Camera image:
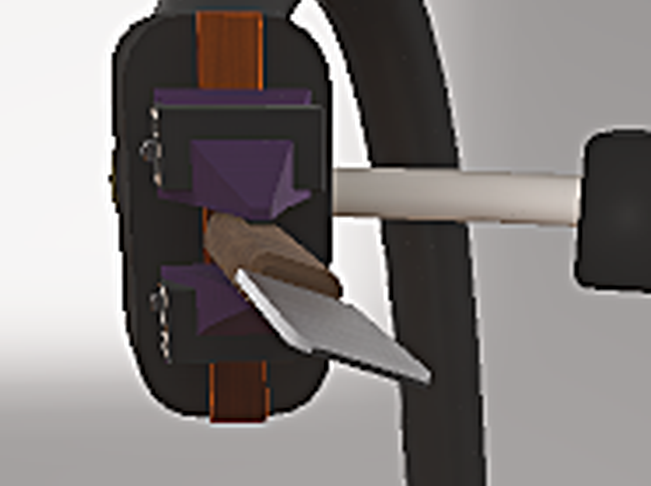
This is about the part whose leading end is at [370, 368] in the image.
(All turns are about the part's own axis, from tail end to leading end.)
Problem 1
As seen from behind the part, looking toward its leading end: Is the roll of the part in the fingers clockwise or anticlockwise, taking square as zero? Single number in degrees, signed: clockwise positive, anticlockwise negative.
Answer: -18
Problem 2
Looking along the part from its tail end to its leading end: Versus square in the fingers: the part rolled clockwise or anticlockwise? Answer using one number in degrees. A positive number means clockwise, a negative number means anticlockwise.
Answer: -18
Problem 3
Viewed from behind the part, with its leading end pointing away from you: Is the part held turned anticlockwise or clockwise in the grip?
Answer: anticlockwise
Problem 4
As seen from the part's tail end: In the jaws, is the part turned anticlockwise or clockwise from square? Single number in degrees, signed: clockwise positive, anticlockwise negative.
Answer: -18
